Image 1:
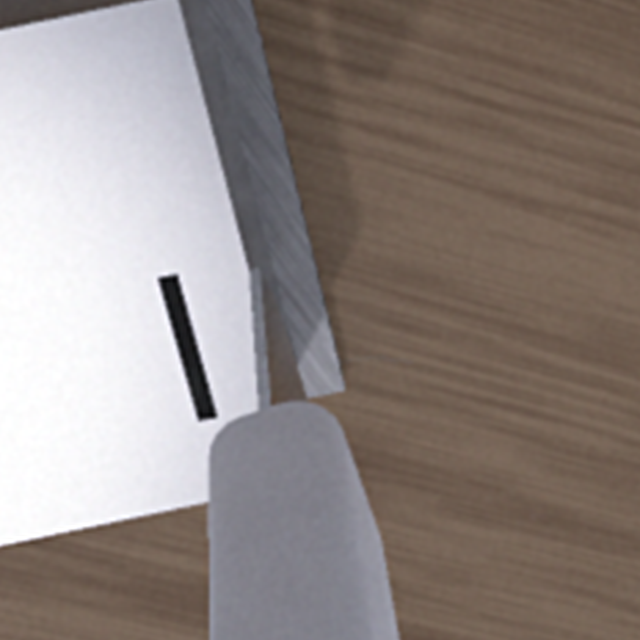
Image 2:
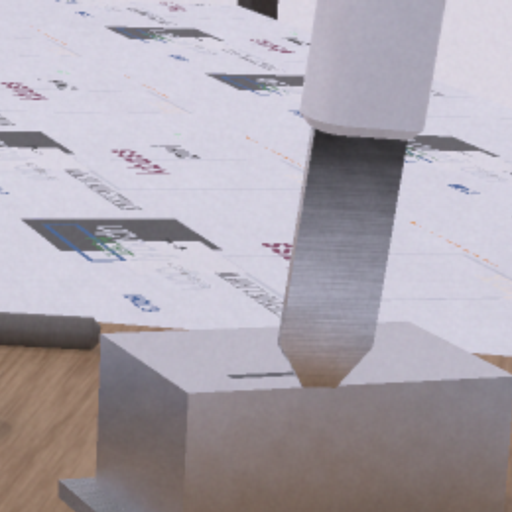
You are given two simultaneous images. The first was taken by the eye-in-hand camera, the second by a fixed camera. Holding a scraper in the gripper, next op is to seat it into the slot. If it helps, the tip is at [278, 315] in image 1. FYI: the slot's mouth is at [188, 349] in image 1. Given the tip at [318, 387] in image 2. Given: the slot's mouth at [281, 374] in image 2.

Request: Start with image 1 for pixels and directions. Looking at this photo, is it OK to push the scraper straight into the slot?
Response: Not yet. Swing the scraper's rear end 5 degrees farther from the camera, pivoting on its tip. Roll it 5 degrees clockwise, as seen from its rear end. Shift the scraper 11 mm left and 5 mm farther from the camera. Then push it straight in.
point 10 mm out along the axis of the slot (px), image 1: [185, 389]
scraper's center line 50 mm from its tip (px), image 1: [297, 507]
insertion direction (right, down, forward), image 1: [-0.08, -0.46, 0.88]
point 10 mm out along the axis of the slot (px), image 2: [284, 322]
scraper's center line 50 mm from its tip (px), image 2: [362, 118]
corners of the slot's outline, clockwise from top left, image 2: [226, 375], [329, 370], [335, 373], [232, 378]
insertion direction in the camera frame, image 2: [-0.07, 0.96, 0.28]
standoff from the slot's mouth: 0 mm
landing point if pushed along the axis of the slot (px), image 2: [318, 389]
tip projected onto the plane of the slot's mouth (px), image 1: [278, 314]

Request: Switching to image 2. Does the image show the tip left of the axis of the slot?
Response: no

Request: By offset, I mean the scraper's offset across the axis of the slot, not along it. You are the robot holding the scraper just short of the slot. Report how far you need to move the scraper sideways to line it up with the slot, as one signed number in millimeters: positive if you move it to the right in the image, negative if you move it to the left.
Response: -7 mm
